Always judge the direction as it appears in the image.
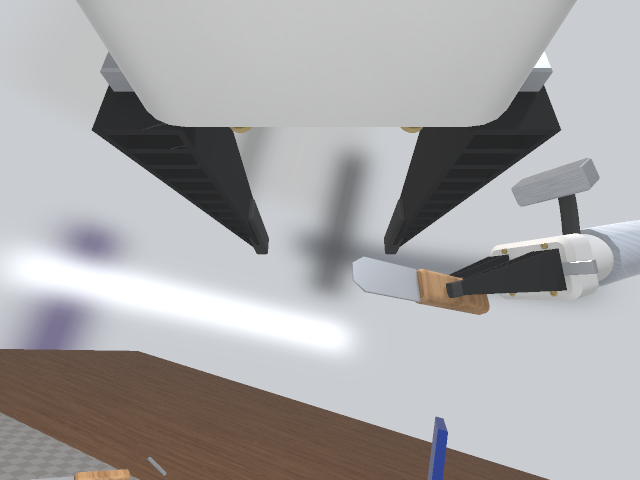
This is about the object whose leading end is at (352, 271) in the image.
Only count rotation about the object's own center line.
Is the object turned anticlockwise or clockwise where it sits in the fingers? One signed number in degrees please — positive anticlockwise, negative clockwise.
+18
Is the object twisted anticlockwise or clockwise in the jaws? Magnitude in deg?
18 degrees anticlockwise
